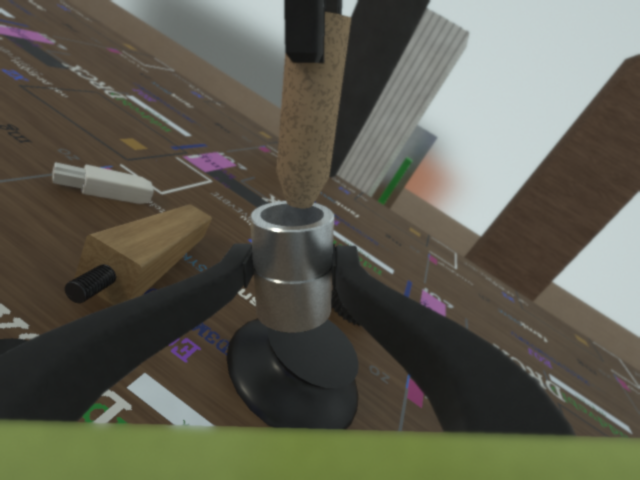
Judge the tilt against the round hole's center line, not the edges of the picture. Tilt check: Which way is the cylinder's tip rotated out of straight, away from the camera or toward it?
The tip is rotated 3° away from the camera.
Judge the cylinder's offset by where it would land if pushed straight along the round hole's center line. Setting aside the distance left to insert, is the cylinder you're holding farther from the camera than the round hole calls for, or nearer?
Farther
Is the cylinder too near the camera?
No
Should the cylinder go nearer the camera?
Yes
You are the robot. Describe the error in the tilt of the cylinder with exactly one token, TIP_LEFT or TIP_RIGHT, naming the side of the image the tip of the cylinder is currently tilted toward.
TIP_LEFT
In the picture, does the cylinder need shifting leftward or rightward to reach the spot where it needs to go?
It needs shifting leftward.
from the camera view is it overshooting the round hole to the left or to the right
to the right
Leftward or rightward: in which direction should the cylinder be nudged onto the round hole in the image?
Leftward
